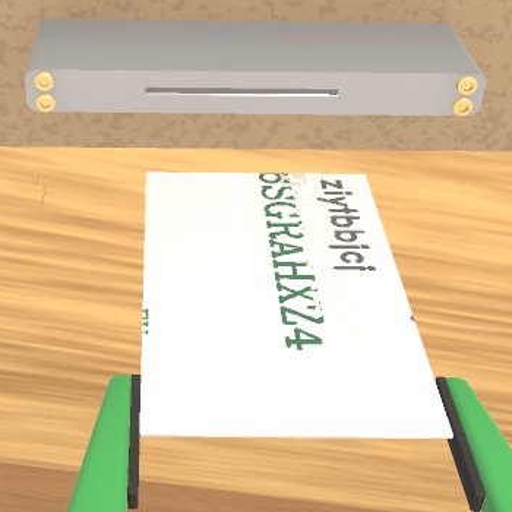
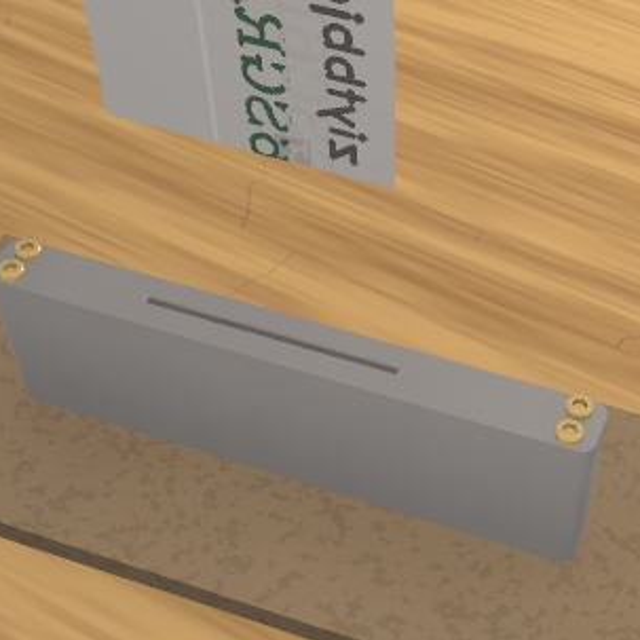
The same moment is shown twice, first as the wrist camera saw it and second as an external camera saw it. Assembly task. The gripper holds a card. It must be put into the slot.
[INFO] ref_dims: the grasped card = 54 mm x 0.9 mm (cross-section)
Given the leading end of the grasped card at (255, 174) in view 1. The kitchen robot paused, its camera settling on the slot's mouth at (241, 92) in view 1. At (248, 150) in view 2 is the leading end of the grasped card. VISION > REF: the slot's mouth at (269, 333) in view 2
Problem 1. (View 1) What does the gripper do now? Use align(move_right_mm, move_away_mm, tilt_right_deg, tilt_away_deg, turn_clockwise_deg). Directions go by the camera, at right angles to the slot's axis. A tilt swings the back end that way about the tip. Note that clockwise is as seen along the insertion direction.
align(-0.2, 0.0, 0, 0, 0)
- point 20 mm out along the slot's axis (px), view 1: (247, 125)
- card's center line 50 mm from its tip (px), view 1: (275, 303)
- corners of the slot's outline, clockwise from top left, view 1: (149, 88), (334, 90), (334, 95), (149, 93)
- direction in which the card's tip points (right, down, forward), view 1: [0.00, -0.59, 0.81]
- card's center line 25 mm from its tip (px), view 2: (233, 20)
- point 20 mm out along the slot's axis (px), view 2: (260, 258)
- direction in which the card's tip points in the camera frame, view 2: [-0.03, 0.60, 0.80]
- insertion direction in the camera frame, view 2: [-0.03, 0.61, 0.80]
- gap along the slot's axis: 4.5 cm
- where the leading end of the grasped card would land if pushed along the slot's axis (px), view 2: (270, 333)
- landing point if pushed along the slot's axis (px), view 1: (242, 91)
